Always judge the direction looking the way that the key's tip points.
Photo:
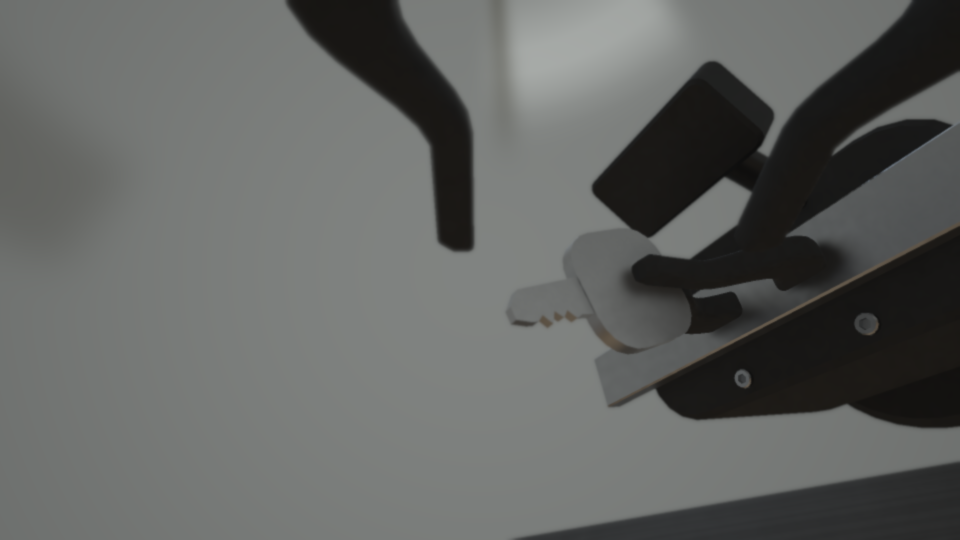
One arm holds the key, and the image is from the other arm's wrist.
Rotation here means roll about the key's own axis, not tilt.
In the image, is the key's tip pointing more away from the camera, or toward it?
toward
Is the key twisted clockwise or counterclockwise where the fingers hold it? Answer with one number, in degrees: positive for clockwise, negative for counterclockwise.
-1.4
